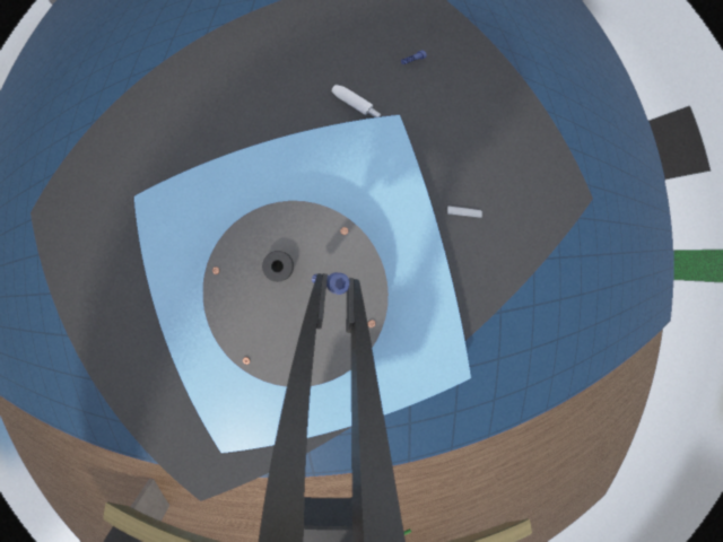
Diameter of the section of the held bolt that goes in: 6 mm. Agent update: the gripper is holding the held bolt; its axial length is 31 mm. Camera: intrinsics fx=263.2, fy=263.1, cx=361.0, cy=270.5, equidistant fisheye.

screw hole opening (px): [277, 266]

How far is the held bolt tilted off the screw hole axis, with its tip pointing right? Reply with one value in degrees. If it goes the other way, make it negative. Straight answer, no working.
-19

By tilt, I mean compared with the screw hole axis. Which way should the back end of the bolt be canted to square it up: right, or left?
It should be canted left.

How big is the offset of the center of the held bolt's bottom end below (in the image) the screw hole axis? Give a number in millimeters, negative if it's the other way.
6.7

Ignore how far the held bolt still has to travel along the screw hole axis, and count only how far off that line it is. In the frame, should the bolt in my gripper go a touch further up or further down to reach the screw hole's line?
up
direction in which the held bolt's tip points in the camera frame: [-0.48, -0.04, 0.88]
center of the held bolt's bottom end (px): [316, 279]
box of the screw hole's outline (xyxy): [270, 259, 283, 272]
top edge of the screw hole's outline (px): [277, 259]

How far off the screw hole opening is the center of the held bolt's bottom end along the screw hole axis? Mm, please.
Unclear from nearly end-on: probably 0 to 16 mm. A side view would help.
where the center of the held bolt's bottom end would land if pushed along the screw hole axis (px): [316, 278]
